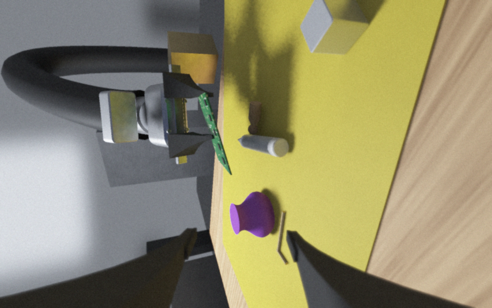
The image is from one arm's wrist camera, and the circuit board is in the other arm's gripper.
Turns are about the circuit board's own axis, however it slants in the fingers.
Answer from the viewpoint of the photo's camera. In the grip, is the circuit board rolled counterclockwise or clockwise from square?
Counterclockwise
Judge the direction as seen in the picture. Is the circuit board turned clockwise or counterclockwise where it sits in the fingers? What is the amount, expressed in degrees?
15 degrees counterclockwise
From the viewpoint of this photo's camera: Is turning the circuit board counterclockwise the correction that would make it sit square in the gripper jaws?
No
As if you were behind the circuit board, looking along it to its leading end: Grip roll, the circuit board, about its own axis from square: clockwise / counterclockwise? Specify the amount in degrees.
15 degrees clockwise
